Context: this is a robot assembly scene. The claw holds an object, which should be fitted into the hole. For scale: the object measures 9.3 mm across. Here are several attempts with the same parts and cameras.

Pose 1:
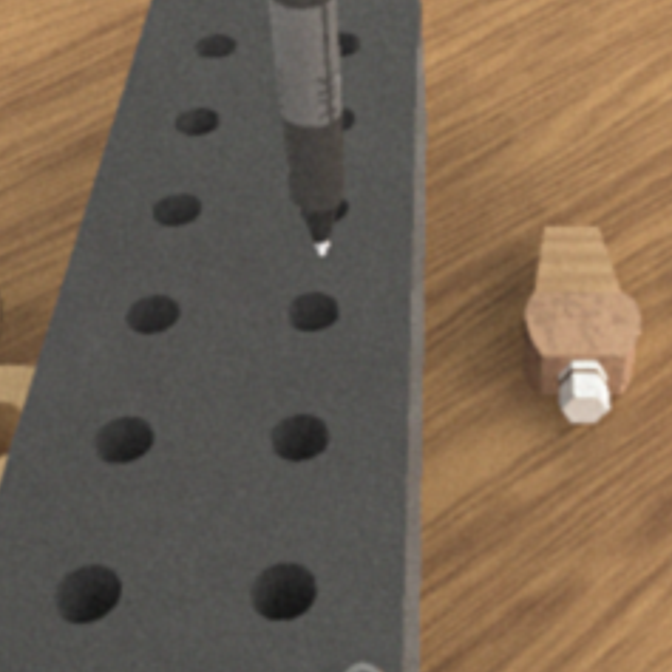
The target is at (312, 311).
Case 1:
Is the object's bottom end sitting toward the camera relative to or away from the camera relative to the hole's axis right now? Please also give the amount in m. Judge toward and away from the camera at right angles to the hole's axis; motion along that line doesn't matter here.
away, 0.007 m

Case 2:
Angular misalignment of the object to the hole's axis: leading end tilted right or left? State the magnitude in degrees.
left, 3°

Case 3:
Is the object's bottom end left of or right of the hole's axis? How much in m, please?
right, 0.003 m

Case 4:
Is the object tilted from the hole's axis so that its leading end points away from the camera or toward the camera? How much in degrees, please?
away, 2°
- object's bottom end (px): (322, 253)
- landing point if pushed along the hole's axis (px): (326, 281)
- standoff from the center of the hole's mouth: 0.007 m

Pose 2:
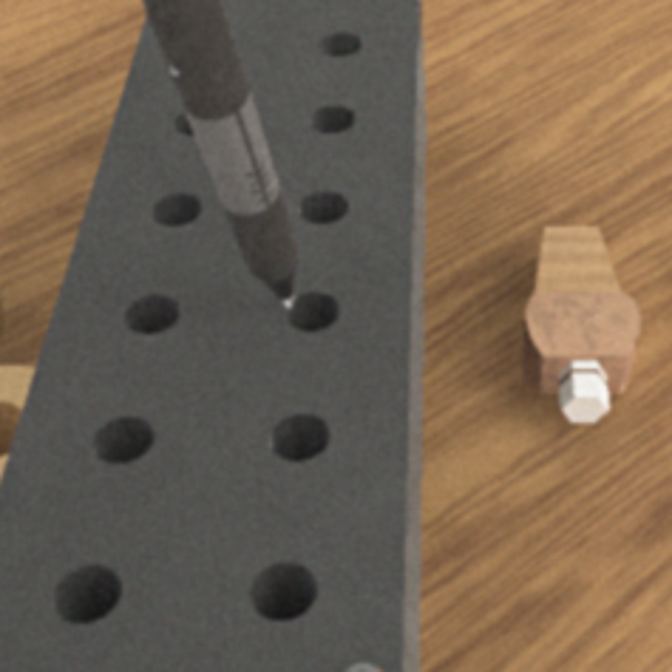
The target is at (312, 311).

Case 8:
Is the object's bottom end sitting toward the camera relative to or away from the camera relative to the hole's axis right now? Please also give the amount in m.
away, 0.002 m

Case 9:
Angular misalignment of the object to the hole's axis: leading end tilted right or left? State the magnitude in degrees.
right, 5°

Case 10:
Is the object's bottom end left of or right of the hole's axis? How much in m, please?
left, 0.004 m

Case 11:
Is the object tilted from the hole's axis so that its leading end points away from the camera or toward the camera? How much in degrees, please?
away, 9°
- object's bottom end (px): (289, 305)
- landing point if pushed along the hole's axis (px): (289, 306)
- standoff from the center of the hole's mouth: 0.000 m

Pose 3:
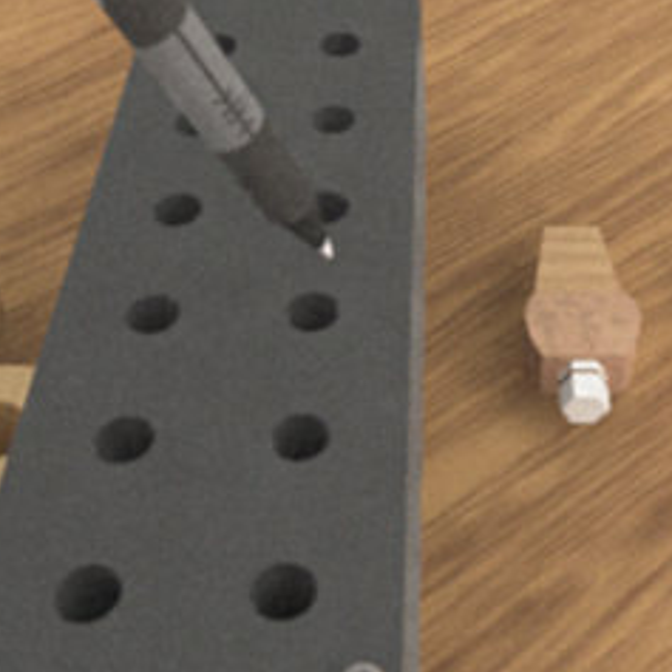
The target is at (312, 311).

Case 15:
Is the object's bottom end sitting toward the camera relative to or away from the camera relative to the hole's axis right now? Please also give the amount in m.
0.000 m

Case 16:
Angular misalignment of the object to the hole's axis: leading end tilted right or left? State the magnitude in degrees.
right, 22°

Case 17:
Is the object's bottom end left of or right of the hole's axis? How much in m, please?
right, 0.005 m

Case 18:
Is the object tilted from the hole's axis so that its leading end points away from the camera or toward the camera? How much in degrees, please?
away, 3°
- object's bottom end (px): (329, 255)
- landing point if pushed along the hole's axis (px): (337, 308)
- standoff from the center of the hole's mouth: 0.012 m

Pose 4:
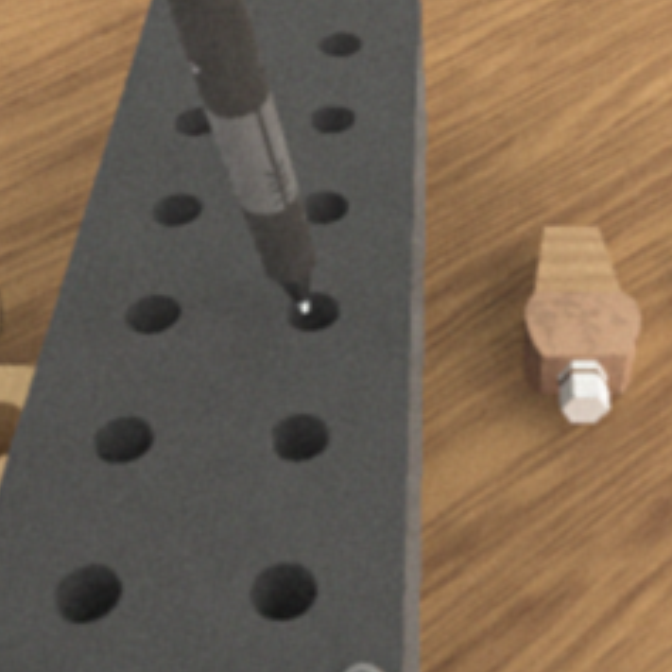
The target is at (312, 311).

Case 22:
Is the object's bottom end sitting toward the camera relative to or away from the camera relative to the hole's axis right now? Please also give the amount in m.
away, 0.001 m

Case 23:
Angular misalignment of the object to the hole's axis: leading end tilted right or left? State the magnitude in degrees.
right, 5°

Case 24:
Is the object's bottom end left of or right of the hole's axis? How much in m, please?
left, 0.001 m

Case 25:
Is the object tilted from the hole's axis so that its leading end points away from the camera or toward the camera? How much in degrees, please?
away, 8°
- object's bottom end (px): (305, 309)
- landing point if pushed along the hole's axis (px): (305, 310)
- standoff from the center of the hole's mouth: 0.000 m

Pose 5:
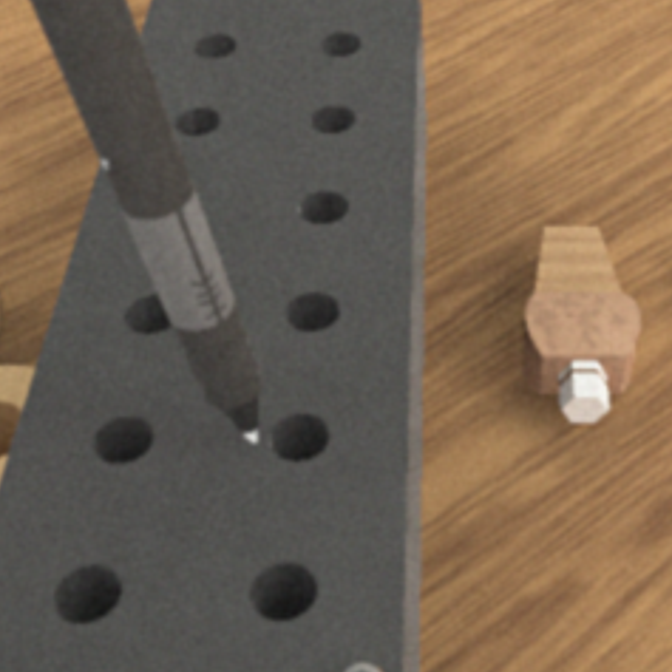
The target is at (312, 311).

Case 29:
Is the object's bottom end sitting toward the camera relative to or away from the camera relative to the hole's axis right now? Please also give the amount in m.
toward, 0.027 m

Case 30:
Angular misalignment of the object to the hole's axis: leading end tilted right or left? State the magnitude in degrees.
right, 4°

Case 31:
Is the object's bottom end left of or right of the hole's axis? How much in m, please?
left, 0.015 m

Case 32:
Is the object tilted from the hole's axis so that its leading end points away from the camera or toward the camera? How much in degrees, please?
toward, 2°
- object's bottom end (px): (254, 440)
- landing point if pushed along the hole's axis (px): (254, 441)
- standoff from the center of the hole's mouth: 0.000 m

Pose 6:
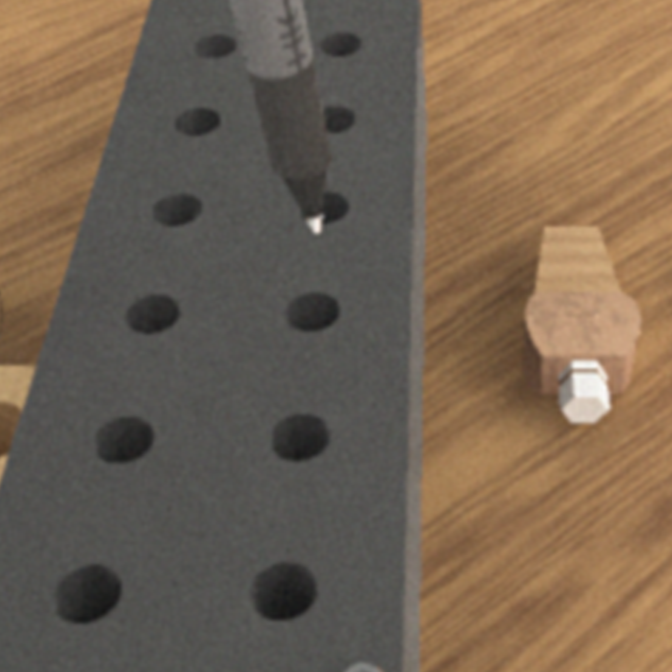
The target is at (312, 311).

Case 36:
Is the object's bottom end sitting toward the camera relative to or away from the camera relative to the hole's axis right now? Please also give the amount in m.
toward, 0.002 m

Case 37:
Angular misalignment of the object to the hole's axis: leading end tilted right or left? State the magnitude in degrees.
right, 3°

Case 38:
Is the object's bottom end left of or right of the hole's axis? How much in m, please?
right, 0.003 m

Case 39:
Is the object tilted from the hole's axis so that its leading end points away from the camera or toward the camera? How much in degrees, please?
toward, 2°
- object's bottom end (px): (316, 230)
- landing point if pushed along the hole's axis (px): (330, 318)
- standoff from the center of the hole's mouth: 0.020 m

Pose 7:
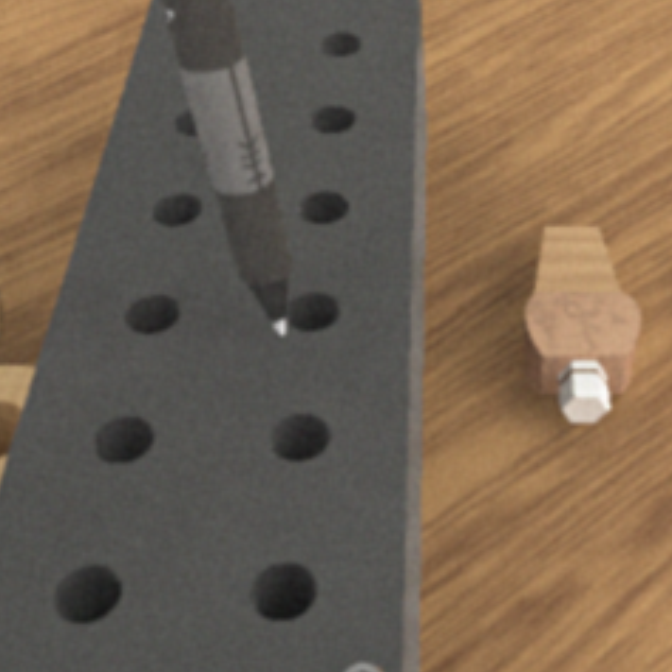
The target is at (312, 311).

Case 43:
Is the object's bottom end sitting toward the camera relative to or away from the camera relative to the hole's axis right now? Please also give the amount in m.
toward, 0.005 m

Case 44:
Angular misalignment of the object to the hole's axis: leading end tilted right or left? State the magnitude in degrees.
right, 2°

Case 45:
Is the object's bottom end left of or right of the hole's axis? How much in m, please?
left, 0.006 m

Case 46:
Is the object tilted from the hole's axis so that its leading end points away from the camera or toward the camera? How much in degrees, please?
toward, 9°
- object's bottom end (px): (281, 333)
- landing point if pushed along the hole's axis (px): (282, 337)
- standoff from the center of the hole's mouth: 0.001 m

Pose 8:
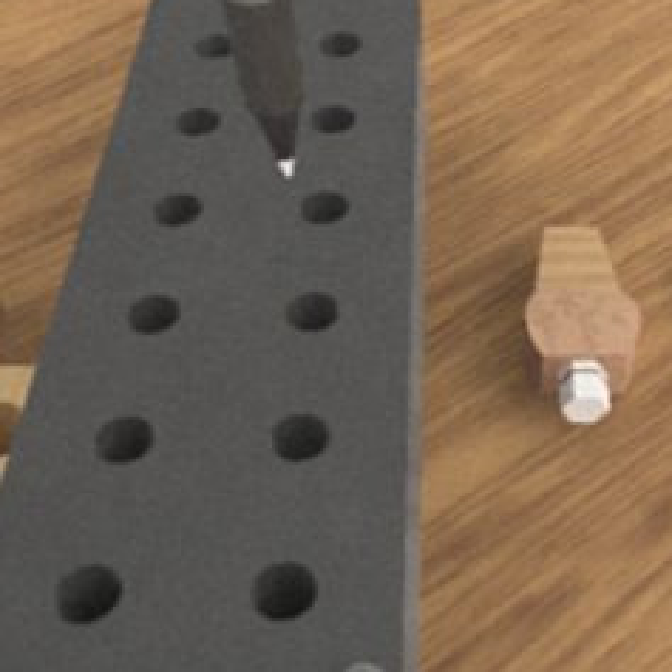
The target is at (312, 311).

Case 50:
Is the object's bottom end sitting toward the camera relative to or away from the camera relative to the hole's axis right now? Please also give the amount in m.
0.000 m

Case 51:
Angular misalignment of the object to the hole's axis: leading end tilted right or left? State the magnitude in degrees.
0°

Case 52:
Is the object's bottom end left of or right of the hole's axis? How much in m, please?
0.000 m

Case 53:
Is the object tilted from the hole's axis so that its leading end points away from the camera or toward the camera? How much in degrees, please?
0°
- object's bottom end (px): (288, 174)
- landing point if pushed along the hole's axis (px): (312, 311)
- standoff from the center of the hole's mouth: 0.029 m
